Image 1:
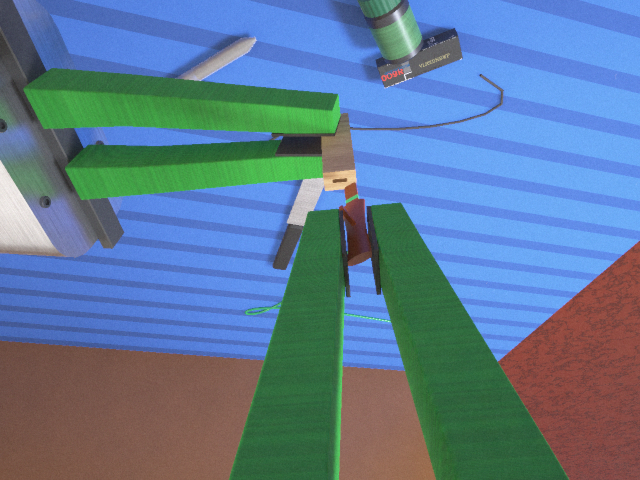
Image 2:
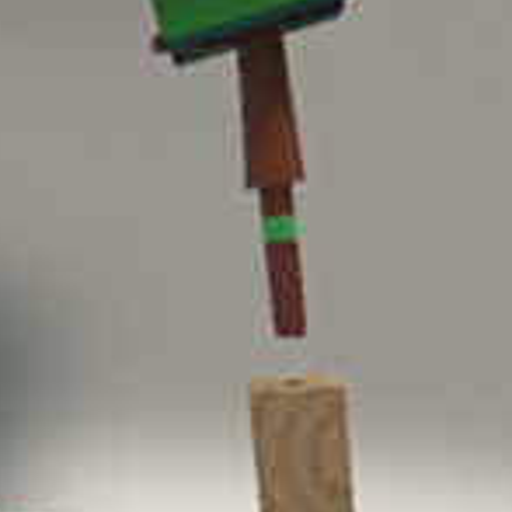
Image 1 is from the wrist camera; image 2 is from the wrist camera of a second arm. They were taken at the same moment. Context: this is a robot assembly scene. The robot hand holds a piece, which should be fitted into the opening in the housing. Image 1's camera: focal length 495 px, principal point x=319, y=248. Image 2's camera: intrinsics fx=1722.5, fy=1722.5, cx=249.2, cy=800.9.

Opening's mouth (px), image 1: x=340, y=180
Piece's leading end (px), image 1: x=350, y=185
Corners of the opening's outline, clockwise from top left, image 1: x=332, y=179, x=347, y=177, x=347, y=181, x=332, y=183
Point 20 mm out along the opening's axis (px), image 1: x=343, y=219
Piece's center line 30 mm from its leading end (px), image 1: x=358, y=246
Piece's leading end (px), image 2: x=291, y=338
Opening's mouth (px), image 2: x=294, y=382
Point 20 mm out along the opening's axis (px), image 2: x=268, y=96
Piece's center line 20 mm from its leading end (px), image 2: x=260, y=54
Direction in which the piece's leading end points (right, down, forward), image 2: [0.12, 0.94, 0.32]
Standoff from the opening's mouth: 0.30 cm
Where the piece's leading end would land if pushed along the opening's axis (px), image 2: x=294, y=378
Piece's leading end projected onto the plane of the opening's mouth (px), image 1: x=349, y=179

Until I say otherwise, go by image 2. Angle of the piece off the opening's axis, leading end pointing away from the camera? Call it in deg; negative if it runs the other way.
-1

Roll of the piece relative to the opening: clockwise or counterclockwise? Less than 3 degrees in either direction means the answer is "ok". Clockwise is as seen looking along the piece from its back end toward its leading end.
Counterclockwise

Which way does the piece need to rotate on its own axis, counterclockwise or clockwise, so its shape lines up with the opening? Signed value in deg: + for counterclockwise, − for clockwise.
-27

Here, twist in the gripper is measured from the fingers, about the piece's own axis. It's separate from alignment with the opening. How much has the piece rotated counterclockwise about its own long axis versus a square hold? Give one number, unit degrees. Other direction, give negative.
27

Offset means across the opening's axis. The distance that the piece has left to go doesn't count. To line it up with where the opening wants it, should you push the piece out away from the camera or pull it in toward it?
Pull in

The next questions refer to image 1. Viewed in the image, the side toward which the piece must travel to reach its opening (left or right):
Left

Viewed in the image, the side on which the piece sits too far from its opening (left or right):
Right

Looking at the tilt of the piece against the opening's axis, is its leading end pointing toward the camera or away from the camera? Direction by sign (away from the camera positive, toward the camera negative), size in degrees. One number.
1

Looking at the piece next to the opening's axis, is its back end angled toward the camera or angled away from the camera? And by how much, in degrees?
Toward, 1 degree
